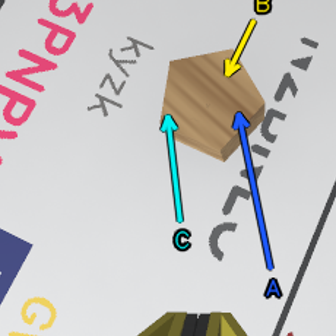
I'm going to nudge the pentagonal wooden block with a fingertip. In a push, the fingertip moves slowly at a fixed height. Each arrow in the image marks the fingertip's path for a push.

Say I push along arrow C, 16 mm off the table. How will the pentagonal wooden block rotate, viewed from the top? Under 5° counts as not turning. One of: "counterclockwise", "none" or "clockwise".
clockwise

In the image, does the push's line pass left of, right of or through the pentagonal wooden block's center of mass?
Left of it

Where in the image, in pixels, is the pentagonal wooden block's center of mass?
[212, 105]

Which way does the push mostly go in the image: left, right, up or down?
up

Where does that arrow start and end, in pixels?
From [180, 220] to [167, 117]
